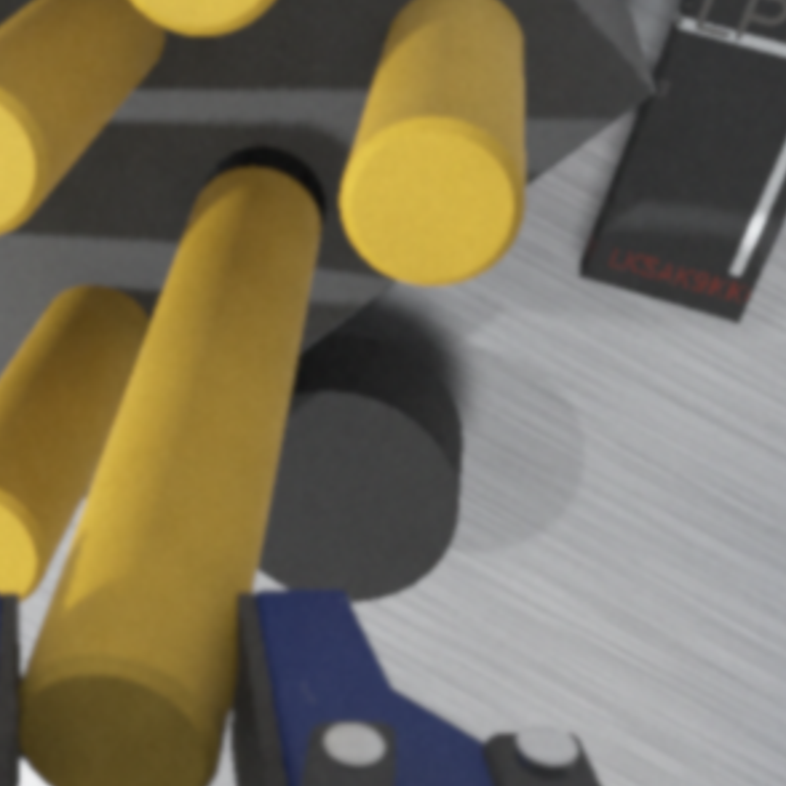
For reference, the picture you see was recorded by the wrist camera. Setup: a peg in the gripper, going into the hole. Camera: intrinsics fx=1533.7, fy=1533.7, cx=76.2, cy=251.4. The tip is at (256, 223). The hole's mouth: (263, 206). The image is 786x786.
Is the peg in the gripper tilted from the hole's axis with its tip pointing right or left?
left

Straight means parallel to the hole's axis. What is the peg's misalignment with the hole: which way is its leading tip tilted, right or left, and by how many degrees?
Left, 3.5 degrees

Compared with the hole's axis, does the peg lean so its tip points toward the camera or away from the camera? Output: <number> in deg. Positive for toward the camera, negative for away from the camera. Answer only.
+3.8

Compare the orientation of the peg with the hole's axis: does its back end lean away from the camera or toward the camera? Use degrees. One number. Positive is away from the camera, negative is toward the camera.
+3.8

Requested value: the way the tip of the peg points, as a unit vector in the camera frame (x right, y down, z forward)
[0.22, -0.44, 0.87]

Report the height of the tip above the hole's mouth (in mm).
7.3 mm

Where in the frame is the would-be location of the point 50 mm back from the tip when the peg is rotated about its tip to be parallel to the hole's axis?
(193, 369)

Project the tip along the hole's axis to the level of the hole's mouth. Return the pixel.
(263, 206)
